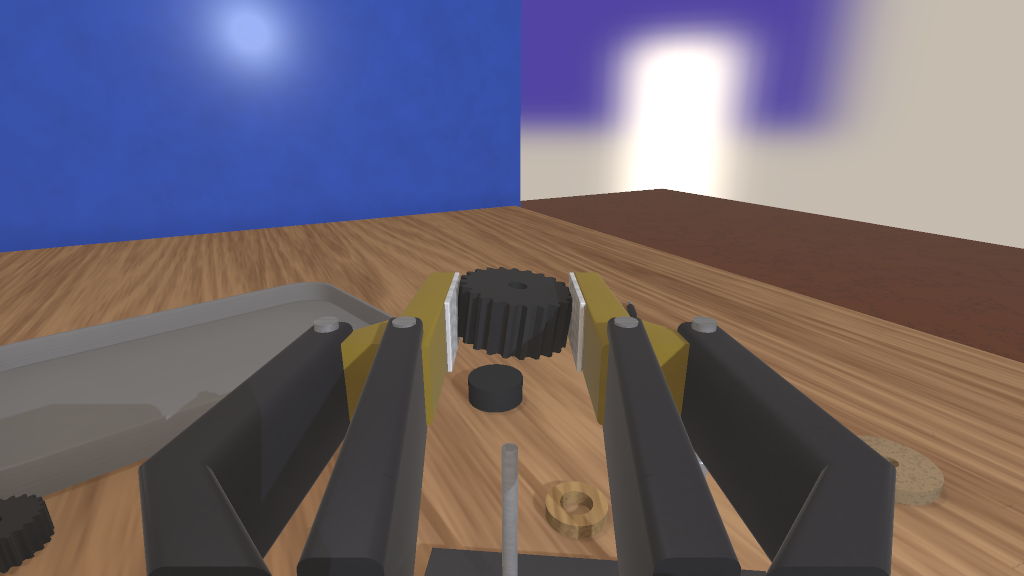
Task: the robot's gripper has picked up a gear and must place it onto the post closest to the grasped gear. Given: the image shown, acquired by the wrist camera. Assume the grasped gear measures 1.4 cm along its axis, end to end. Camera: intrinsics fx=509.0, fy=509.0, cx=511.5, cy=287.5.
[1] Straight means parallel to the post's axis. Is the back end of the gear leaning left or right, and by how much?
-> Right, 8°
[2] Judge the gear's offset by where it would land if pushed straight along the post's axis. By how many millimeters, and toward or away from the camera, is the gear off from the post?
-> 0.8 mm toward the camera.
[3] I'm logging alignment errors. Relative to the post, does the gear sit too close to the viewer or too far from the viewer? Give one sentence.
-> It sits too close to the viewer.
